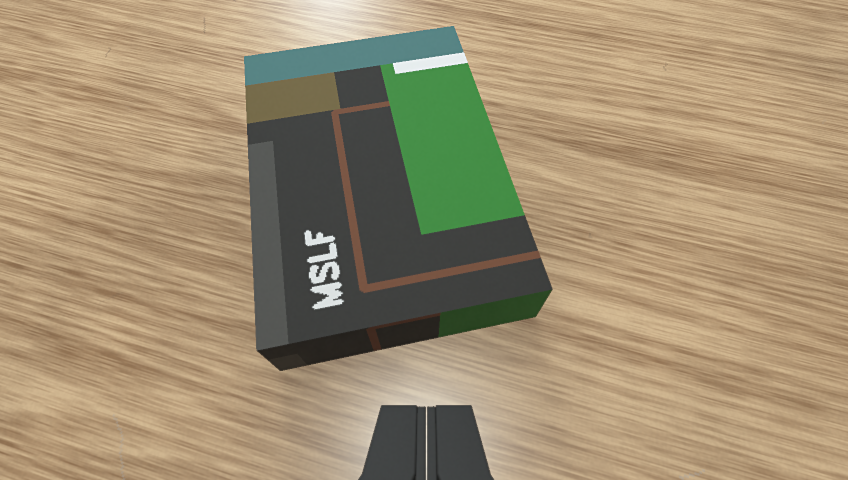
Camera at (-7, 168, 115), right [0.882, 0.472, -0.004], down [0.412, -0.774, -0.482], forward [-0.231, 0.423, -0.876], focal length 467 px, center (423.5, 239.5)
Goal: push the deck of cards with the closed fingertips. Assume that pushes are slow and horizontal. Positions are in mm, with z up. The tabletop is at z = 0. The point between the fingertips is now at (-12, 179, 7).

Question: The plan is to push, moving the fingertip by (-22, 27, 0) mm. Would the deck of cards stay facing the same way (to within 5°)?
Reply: Yes
